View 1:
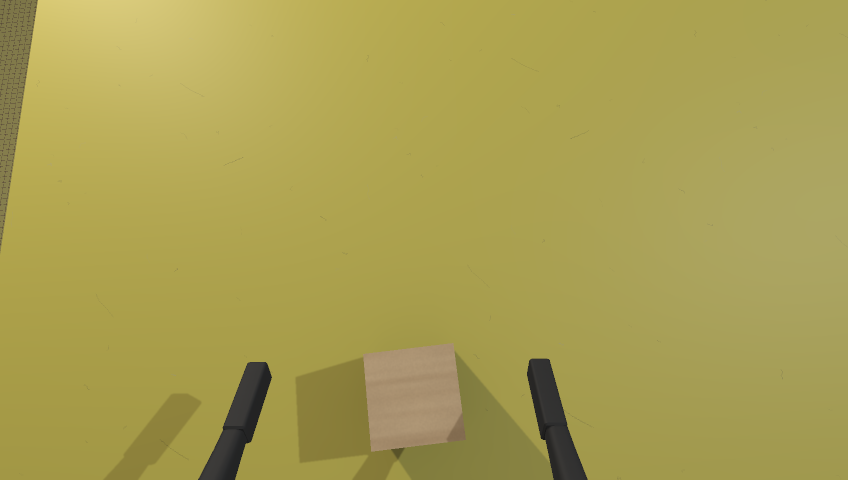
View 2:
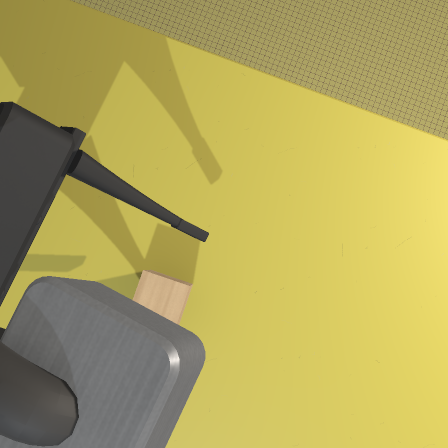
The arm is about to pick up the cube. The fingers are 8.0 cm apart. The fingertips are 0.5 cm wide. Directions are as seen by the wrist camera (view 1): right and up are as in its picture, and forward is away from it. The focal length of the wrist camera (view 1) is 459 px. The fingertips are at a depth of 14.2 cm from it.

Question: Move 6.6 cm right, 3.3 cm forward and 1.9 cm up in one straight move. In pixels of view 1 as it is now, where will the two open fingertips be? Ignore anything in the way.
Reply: (471, 294) and (682, 291)

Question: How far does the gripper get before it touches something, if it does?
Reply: About 3.3 cm
